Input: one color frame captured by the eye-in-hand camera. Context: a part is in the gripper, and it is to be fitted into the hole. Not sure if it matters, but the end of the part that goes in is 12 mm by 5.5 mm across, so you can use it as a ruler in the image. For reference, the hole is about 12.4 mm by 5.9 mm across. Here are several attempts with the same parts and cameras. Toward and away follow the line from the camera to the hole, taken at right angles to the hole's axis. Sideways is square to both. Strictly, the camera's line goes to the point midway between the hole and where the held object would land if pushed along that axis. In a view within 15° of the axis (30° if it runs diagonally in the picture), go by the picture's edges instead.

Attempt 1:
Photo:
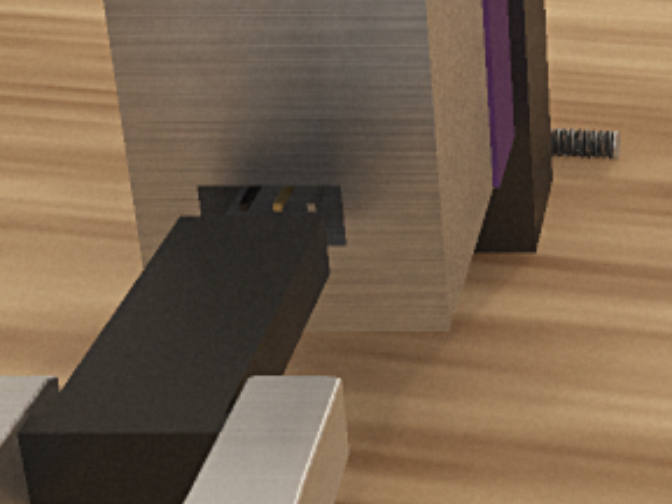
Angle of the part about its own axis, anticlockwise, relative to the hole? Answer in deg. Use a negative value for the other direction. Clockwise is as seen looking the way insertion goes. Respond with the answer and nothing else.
0

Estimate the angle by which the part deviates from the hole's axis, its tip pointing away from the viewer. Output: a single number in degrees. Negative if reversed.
0

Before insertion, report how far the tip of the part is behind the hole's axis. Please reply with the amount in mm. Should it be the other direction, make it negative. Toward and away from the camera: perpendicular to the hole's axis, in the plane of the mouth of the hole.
0.0

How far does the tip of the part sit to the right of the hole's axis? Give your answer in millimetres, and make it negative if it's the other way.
0.0

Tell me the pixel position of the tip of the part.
(256, 243)

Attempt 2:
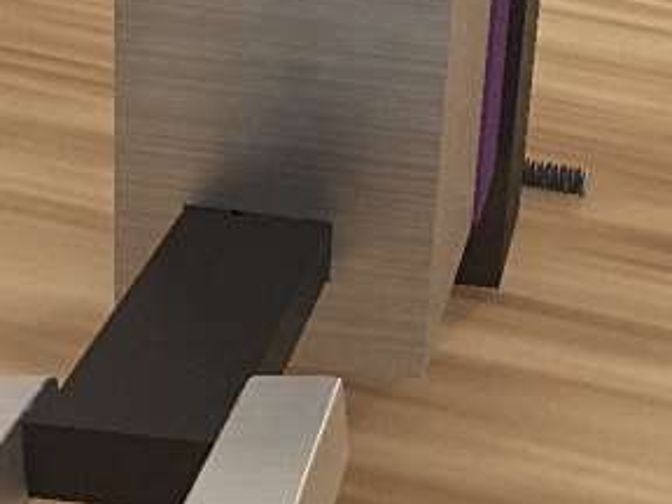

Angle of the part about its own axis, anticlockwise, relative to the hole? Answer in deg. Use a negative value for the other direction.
0

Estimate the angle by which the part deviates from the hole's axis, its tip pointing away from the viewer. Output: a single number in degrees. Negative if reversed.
0

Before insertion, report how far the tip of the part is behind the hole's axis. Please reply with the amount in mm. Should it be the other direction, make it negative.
-0.1

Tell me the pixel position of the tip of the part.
(256, 243)

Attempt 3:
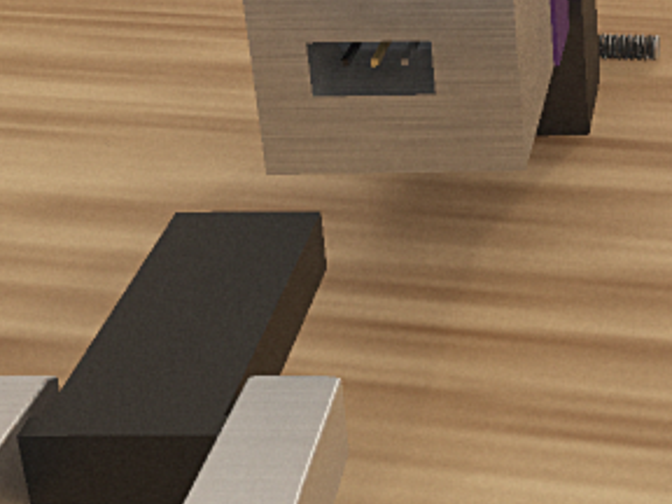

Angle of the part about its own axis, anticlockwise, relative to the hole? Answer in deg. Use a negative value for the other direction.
-1

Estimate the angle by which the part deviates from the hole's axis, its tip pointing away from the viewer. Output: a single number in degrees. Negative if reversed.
-1

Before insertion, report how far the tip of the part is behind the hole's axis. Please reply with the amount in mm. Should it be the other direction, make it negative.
5.3

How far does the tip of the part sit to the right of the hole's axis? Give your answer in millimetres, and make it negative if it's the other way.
-1.8

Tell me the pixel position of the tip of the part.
(253, 238)

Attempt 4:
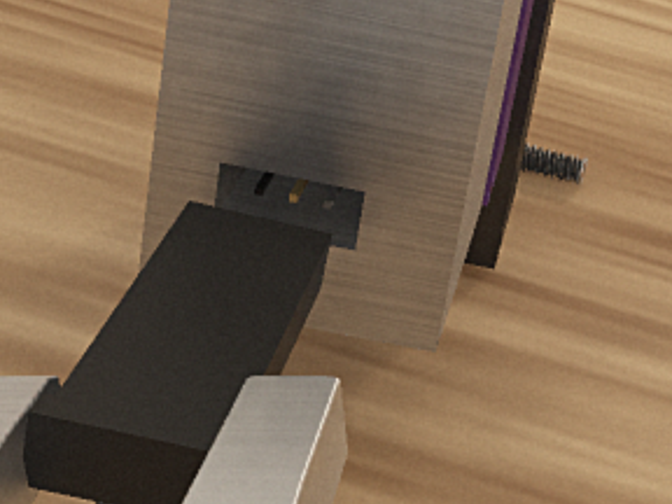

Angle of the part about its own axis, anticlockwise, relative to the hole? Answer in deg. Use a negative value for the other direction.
-2

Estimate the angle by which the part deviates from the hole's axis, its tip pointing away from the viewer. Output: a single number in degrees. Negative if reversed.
0

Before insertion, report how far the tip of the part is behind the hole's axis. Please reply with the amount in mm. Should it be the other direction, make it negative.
2.3

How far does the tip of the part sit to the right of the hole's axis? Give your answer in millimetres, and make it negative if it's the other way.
-0.8

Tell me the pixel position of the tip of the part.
(256, 243)

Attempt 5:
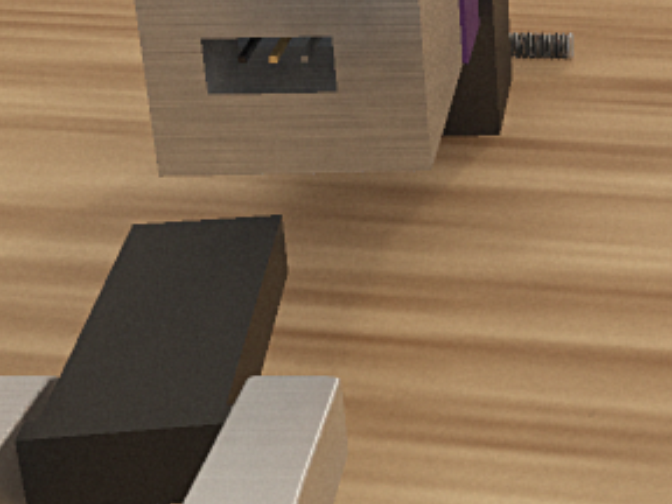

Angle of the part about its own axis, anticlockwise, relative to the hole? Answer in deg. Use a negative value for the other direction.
0

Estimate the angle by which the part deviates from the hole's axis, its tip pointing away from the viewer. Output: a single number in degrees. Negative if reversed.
3

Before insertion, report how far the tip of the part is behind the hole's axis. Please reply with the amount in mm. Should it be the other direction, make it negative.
6.0

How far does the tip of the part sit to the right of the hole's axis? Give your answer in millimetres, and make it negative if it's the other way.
3.3

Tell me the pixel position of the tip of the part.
(212, 246)

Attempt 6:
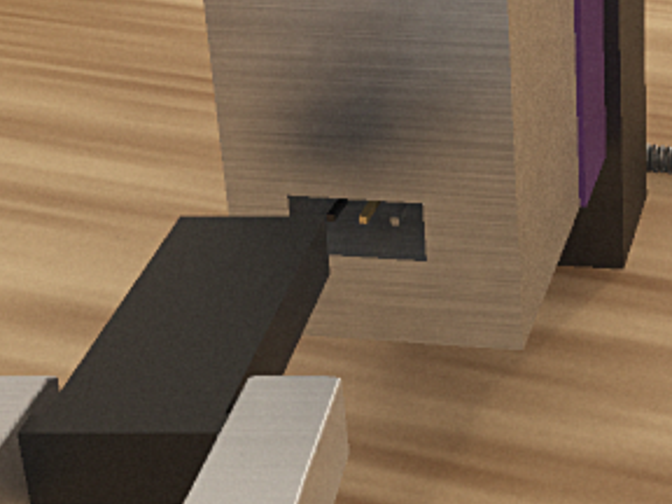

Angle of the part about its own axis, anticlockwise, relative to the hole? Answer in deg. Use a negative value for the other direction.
0

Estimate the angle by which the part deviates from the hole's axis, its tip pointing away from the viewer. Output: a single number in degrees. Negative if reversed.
4

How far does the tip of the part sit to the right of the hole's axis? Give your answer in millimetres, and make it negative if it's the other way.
-6.3

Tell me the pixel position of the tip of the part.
(256, 243)

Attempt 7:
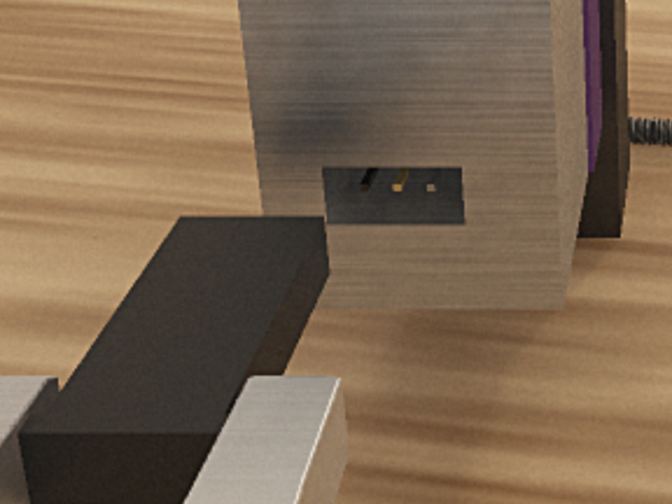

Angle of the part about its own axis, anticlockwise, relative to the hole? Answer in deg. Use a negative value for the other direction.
0

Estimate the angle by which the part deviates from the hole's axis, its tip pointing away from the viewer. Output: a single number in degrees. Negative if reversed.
0

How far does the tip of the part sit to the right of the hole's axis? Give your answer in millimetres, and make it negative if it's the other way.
-8.7

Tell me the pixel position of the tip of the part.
(256, 243)

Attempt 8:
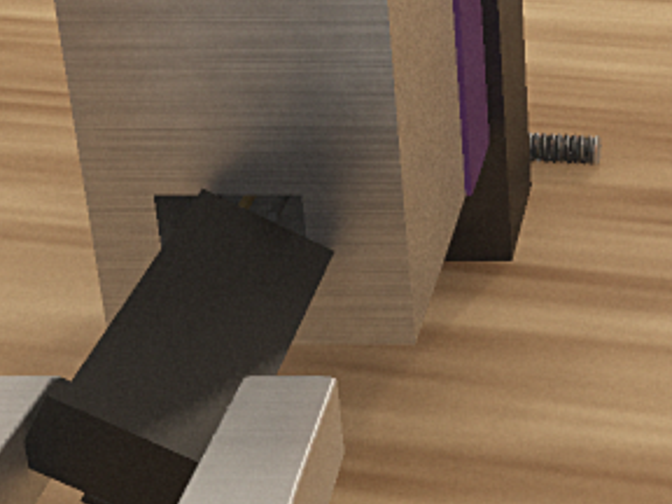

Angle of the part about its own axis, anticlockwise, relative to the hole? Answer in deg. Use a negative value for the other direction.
-30

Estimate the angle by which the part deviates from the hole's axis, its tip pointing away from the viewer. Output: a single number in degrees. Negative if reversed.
0

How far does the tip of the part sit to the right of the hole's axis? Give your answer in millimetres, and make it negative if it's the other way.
2.5

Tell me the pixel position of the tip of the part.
(256, 243)
